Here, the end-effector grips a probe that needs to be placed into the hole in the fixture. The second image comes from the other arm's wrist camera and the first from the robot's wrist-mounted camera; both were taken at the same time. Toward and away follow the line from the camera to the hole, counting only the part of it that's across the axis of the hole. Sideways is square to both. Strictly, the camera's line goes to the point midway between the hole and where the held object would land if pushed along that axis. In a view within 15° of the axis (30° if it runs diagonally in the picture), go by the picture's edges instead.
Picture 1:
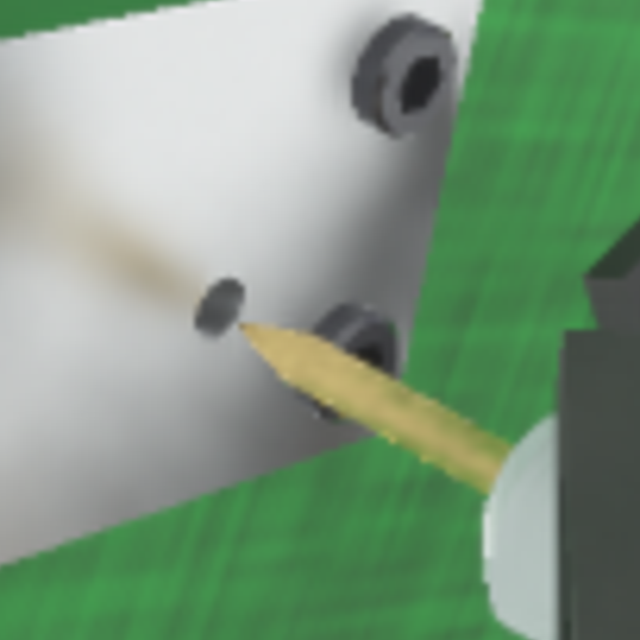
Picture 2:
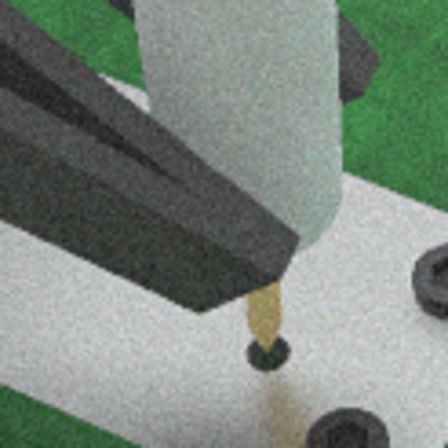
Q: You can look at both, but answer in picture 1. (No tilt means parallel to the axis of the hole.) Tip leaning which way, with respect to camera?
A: Toward the camera.
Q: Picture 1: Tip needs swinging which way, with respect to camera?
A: Away from the camera.
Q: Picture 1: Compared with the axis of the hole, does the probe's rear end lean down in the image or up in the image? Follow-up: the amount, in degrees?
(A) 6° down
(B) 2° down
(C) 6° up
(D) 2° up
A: D
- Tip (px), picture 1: (240, 325)
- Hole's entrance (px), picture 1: (219, 308)
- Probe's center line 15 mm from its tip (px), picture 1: (491, 465)
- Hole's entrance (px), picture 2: (268, 352)
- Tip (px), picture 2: (267, 349)
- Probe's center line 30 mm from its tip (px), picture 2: (243, 88)
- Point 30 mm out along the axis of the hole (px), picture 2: (217, 79)
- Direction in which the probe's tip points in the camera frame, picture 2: [-0.08, 0.61, 0.79]
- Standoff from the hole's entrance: 1 mm
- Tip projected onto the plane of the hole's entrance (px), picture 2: (269, 358)
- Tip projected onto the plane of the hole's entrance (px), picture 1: (223, 314)
